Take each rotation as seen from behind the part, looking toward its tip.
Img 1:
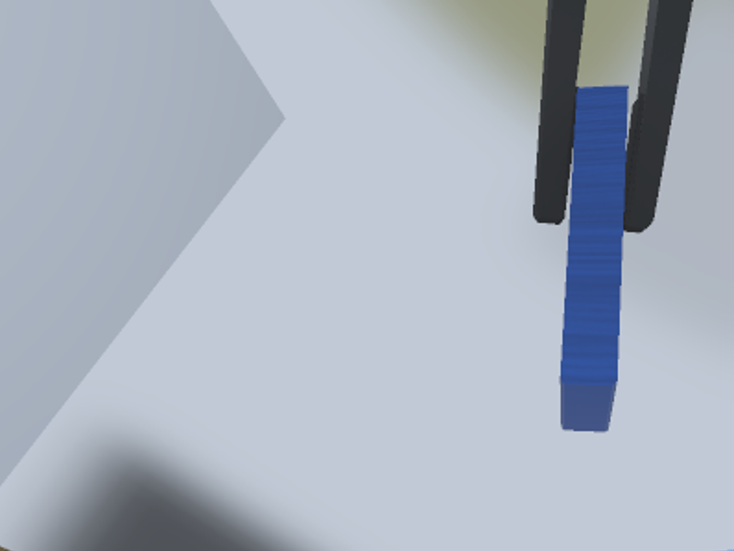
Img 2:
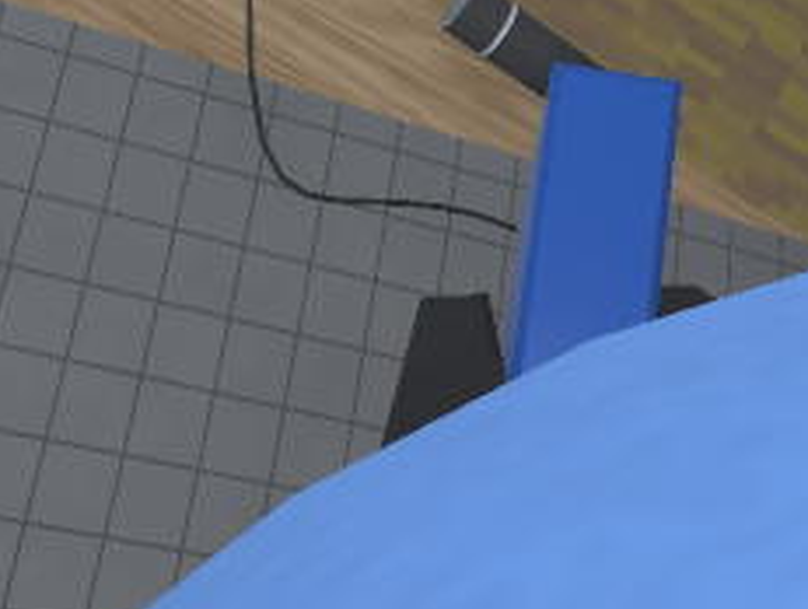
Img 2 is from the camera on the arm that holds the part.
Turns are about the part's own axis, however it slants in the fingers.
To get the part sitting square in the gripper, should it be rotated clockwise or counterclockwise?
Counterclockwise
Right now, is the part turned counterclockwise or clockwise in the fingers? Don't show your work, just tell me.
Clockwise
